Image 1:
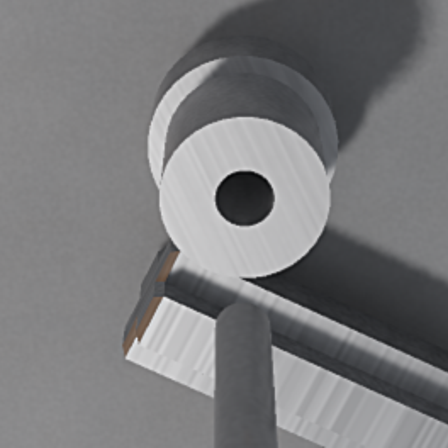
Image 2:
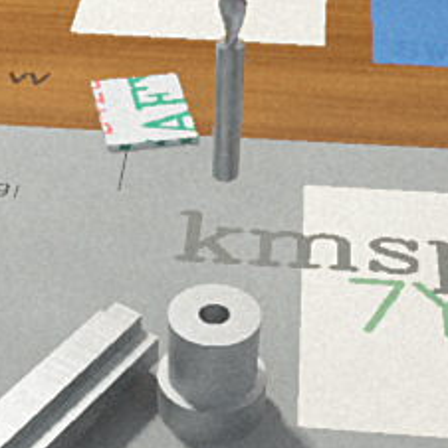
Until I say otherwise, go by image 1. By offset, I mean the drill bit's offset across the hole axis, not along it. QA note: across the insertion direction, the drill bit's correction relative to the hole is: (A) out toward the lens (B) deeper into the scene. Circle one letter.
B
